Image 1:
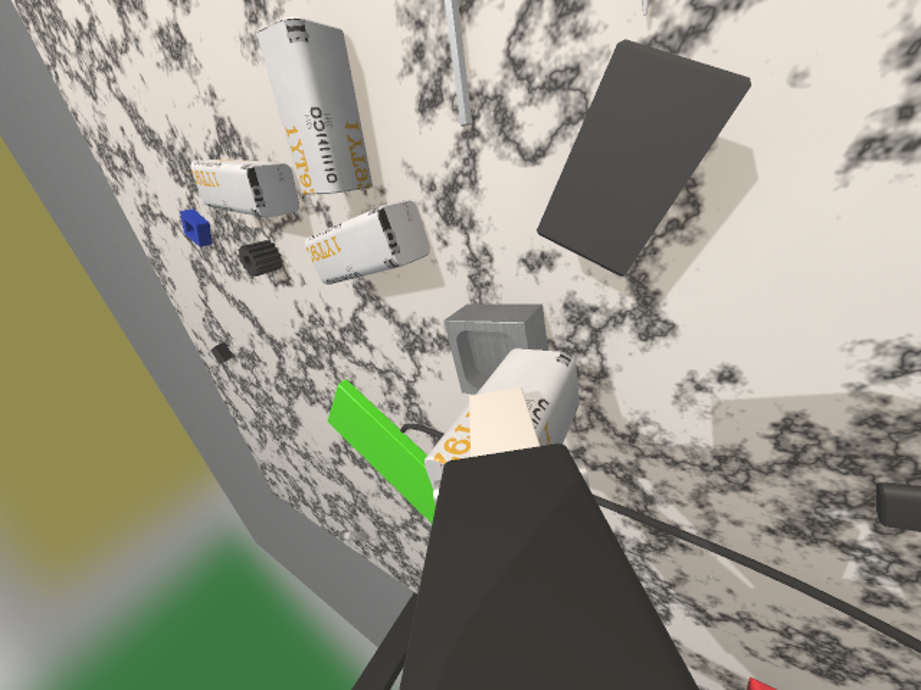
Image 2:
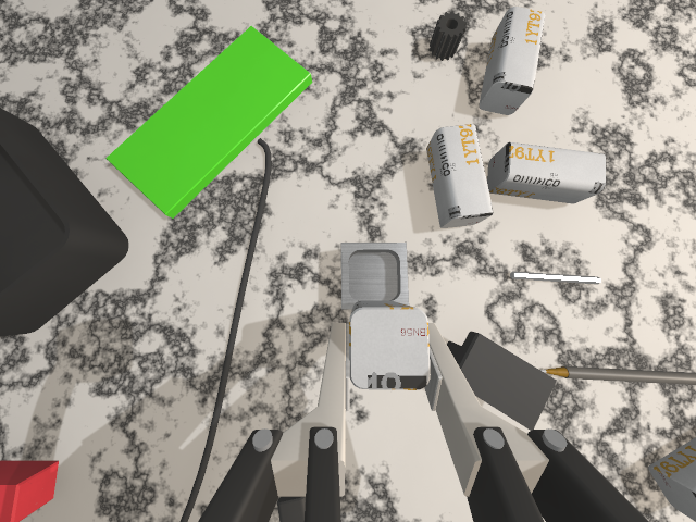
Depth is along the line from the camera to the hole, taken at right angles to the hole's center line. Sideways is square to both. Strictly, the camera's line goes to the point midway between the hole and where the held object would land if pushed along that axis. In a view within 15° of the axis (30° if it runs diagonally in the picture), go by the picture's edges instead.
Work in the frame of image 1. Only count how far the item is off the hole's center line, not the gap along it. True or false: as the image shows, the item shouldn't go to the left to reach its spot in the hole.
False
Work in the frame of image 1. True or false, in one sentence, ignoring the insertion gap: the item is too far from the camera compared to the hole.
False, it is not too far from the camera.
